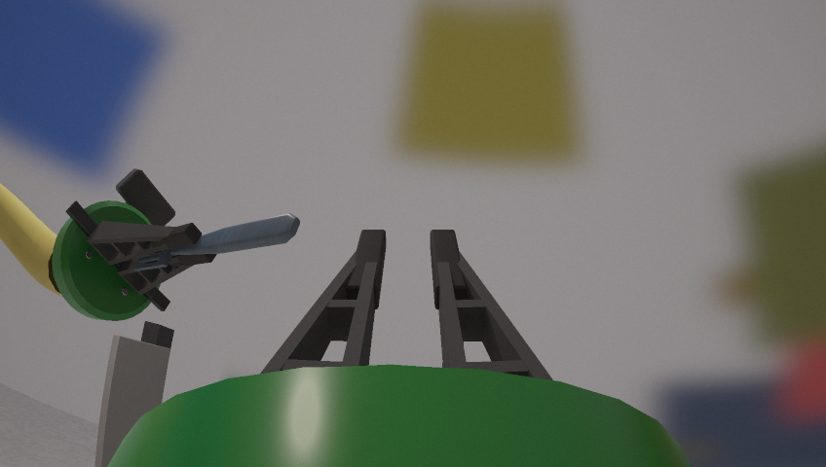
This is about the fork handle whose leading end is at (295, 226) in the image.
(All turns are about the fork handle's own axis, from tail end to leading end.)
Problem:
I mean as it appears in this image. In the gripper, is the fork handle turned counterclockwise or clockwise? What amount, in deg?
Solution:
9° counterclockwise
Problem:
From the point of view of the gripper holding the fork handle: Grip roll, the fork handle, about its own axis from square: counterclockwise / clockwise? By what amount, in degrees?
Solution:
9° clockwise
